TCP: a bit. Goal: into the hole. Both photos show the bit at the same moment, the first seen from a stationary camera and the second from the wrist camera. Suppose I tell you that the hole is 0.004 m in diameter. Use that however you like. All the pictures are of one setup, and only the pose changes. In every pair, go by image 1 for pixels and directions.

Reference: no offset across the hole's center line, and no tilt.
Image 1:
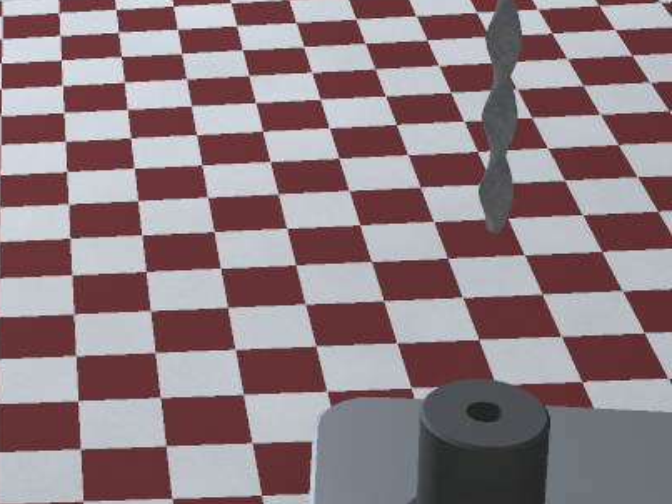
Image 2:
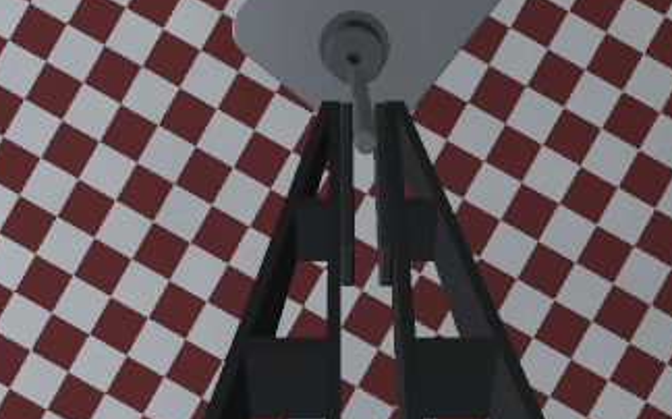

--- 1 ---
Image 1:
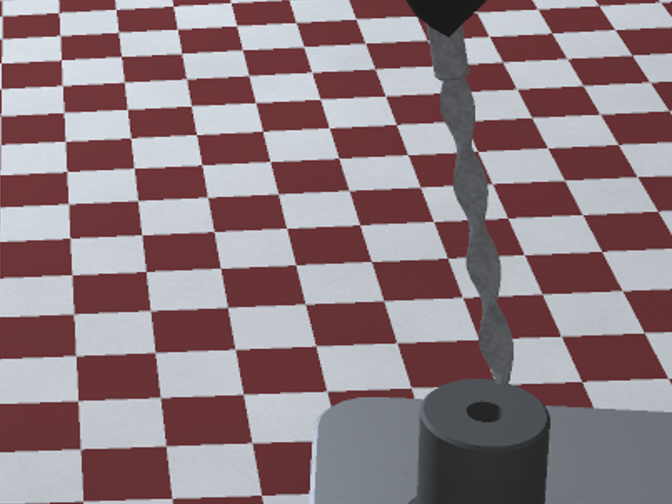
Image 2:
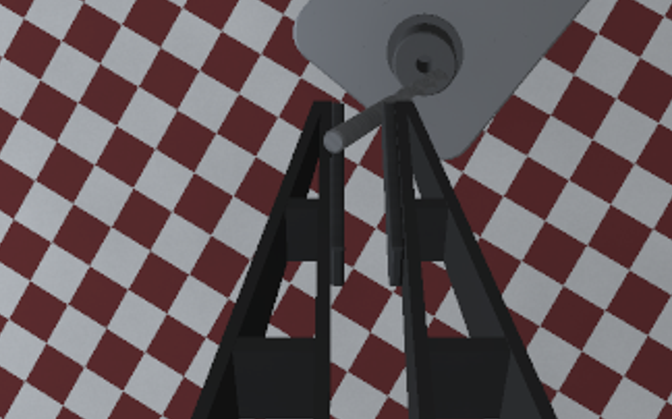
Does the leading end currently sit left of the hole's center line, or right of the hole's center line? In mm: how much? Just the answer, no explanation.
right, 1.6 mm
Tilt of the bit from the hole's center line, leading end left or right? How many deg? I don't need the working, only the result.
right, 11°
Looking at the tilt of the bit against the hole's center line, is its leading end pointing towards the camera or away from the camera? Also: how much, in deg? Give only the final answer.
towards, 12°

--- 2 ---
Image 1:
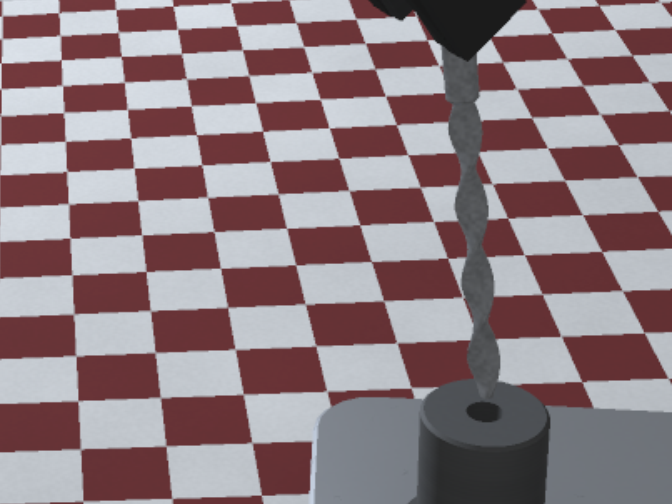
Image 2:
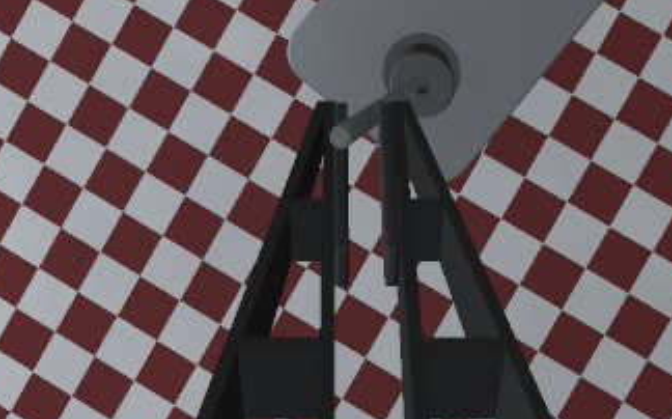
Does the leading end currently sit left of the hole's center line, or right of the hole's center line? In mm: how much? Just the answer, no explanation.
right, 0.1 mm
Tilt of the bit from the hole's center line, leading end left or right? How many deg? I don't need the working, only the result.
right, 7°
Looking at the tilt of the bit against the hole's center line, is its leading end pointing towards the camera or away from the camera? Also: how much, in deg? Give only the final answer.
towards, 10°

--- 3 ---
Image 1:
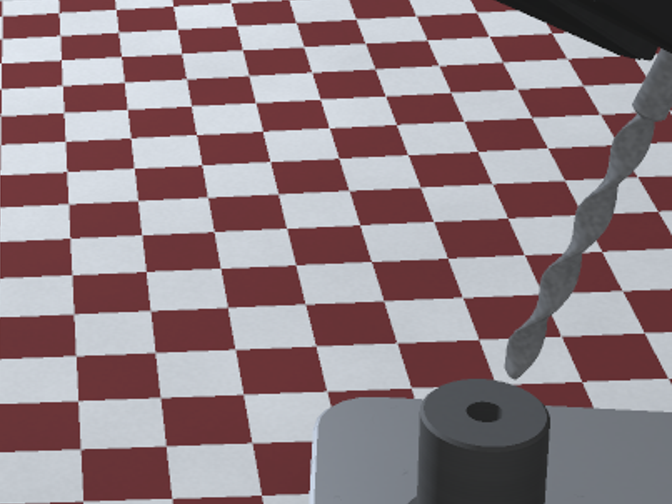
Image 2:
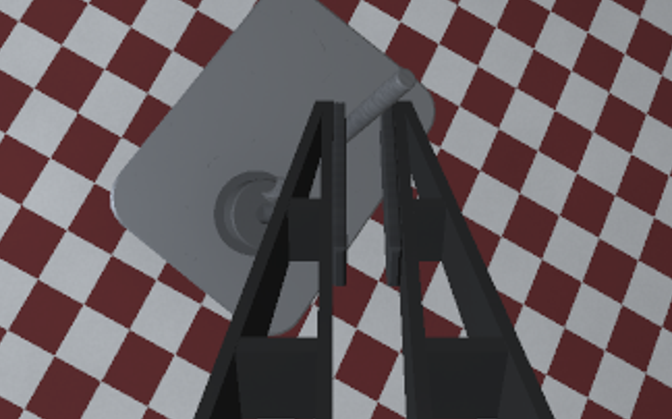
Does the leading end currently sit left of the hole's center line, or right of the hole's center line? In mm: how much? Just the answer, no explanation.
right, 2.6 mm
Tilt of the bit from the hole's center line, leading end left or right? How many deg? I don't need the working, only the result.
left, 20°

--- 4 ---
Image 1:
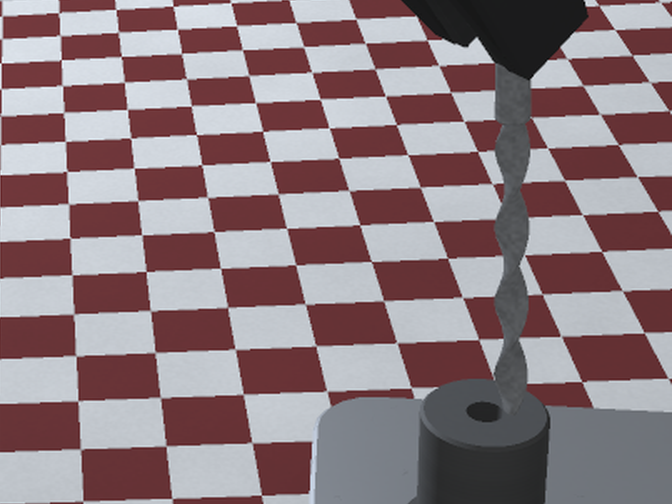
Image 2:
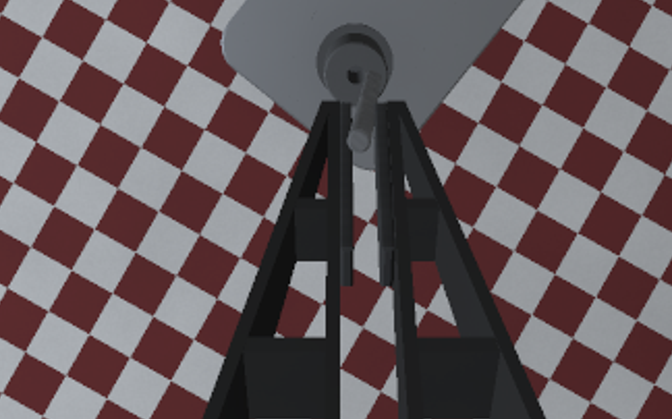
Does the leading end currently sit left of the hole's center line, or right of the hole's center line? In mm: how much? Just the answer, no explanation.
right, 2.7 mm
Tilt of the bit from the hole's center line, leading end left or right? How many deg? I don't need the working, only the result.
right, 2°
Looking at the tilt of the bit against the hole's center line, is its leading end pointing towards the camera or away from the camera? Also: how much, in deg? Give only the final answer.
towards, 3°

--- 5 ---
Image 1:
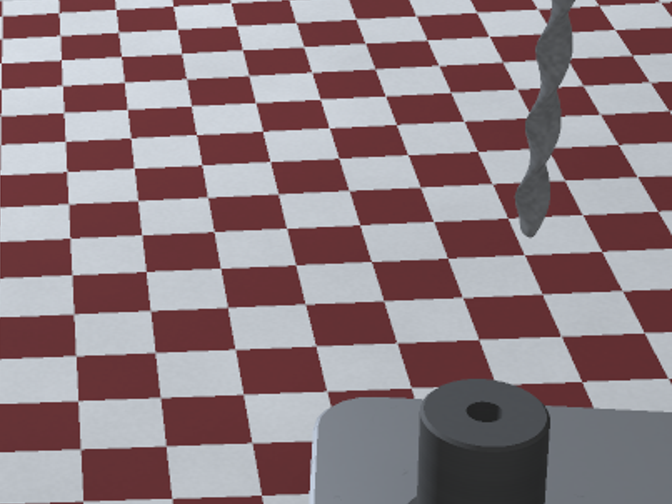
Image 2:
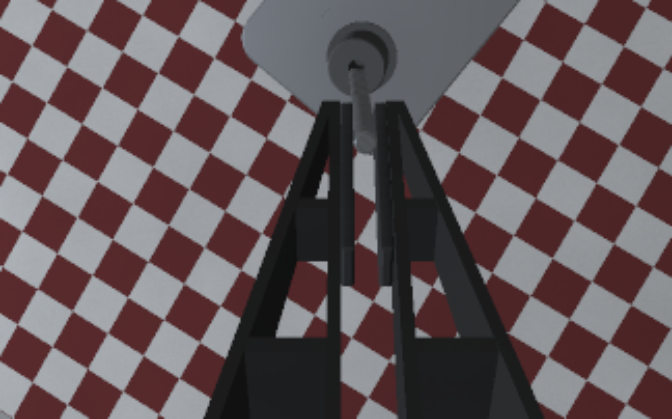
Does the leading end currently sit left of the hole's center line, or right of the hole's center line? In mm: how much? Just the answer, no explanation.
right, 3.4 mm
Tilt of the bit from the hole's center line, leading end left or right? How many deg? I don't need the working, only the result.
left, 4°
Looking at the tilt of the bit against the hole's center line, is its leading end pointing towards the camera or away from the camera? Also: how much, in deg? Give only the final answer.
away, 4°
